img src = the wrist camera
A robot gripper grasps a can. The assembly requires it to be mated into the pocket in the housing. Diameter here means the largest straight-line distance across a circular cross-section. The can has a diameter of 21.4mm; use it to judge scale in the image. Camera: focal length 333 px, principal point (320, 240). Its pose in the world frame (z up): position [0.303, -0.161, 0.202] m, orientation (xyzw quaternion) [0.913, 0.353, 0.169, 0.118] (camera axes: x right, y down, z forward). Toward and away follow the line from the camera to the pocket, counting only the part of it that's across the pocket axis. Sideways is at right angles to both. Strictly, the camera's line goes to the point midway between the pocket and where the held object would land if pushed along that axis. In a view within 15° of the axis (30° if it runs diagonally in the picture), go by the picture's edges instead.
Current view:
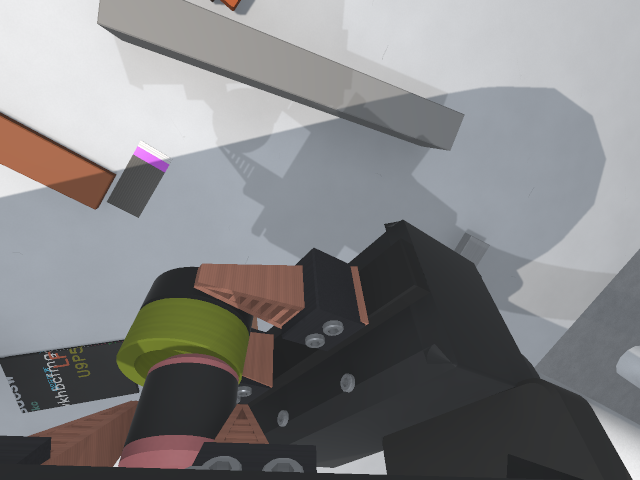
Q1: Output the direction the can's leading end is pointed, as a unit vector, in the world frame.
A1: [-0.16, 0.36, -0.92]
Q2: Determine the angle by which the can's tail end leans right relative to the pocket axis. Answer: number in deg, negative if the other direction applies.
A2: +5
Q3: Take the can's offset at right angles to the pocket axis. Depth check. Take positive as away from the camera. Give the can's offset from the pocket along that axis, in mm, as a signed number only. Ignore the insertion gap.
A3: -4.2
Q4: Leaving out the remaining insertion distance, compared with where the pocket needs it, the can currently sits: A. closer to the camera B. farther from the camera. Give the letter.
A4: A
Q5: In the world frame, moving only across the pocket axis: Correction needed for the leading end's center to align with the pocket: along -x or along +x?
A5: -x
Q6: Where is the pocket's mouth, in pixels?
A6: (180, 372)
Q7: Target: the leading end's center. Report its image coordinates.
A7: (196, 371)
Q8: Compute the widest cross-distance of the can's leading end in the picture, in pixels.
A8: 72
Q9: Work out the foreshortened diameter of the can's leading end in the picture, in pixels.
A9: 33
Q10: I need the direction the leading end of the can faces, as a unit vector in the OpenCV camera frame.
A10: [-0.07, -0.67, 0.74]
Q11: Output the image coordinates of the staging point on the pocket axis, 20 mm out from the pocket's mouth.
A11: (149, 463)
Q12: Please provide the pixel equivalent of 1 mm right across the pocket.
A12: 4.1
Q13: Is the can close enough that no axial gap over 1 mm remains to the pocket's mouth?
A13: yes
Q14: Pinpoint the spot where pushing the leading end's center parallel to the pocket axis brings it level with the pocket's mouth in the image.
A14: (197, 368)
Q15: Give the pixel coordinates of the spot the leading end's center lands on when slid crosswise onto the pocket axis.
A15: (179, 375)
